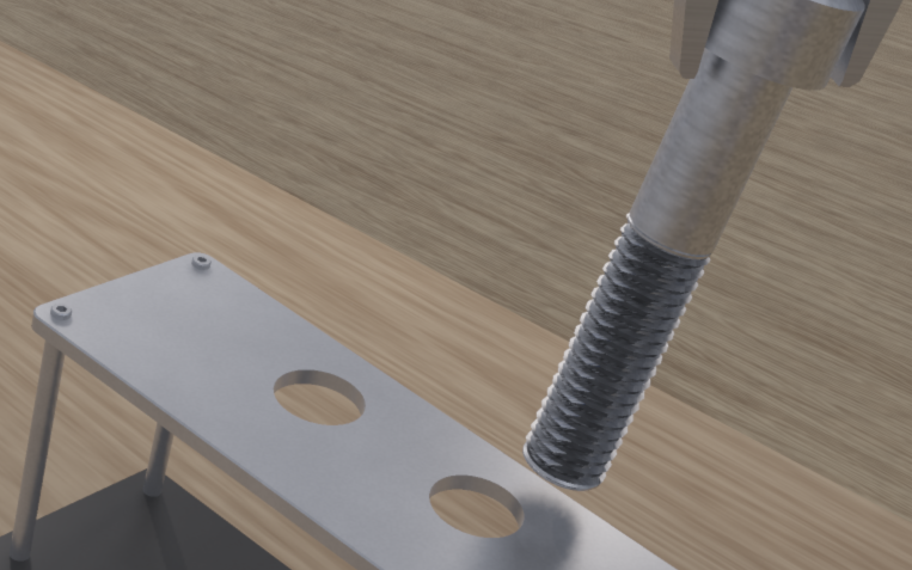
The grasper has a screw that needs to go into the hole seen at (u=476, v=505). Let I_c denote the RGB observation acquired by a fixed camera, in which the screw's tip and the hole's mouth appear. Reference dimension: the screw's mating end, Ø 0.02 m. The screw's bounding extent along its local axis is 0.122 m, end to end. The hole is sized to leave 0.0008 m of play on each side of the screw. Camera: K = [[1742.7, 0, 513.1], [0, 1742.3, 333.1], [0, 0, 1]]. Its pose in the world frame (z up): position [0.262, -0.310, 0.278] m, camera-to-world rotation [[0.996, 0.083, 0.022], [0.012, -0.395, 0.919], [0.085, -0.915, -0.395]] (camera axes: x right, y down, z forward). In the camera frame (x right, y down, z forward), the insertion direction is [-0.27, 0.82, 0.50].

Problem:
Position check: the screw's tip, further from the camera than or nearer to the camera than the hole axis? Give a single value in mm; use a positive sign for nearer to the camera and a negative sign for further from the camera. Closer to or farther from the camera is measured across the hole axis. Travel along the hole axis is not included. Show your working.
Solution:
Leading end at [561, 466], hole at [476, 505]
Gap along the axis ≈ 6.6 mm
Pushed straight in, it lands at [553, 488]
Its miss has a component of 41.5 px further from the camera
Scale that way ≈ 2.59 px/mm
Offset = 41.5 / 2.59 = 16.0 mm
Final answer: -16.0
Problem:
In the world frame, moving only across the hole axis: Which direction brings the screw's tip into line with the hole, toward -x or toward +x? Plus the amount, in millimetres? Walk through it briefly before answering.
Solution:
Move to the right ≈ -14.8 mm, along [0.97, -0.15, -0.21]
Move further from the camera ≈ -16.0 mm, along [0.17, 0.98, 0.10]
x: -14.8 × 0.97 + -16.0 × 0.17 = -17.1 mm
Final answer: -x, 17.1 mm
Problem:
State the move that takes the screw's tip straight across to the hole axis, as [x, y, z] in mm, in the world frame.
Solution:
[-17.0, -13.5, 1.5]
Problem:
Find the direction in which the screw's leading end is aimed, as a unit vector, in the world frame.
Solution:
[-0.28, 0.06, -0.96]
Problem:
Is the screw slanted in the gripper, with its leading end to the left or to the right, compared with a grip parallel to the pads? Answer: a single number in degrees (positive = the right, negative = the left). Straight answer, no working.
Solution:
-11
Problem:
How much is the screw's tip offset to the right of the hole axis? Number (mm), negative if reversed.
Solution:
14.8
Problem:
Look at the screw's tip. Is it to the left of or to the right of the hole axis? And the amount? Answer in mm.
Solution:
right, 14.8 mm
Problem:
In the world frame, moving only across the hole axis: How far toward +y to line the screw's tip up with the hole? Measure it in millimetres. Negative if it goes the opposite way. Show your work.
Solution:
Move to the right ≈ -14.8 mm, along [0.97, -0.15, -0.21]
Move further from the camera ≈ -16.0 mm, along [0.17, 0.98, 0.10]
y: -14.8 × -0.15 + -16.0 × 0.98 = -13.5 mm
Final answer: -13.5
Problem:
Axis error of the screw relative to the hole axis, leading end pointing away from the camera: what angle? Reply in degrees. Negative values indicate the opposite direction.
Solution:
-5
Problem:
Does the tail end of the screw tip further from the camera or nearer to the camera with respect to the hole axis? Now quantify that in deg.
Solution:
further, 5°
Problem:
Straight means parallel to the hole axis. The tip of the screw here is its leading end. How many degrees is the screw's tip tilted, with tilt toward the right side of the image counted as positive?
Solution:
-5°
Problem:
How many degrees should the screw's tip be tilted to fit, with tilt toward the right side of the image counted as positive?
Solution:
5°
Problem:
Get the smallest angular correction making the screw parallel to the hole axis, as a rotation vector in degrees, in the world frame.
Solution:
[4, -5, -1]
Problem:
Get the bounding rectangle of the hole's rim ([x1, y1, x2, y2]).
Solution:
[429, 475, 524, 537]
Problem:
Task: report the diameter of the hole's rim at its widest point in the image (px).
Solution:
98 px
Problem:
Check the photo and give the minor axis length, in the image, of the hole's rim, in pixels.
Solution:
57 px
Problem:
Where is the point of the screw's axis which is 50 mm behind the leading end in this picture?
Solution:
[649, 278]
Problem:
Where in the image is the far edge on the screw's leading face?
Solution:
[567, 447]
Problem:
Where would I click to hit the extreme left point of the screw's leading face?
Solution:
[524, 449]
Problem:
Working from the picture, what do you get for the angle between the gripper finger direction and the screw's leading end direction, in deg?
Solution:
12°
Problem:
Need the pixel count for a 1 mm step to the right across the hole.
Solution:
4.6
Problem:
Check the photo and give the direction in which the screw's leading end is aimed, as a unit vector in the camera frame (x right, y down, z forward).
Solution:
[-0.36, 0.83, 0.43]
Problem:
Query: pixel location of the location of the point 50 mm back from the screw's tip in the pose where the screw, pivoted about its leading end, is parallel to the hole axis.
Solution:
[629, 278]
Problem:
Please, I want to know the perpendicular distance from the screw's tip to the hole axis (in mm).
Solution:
21.8 mm
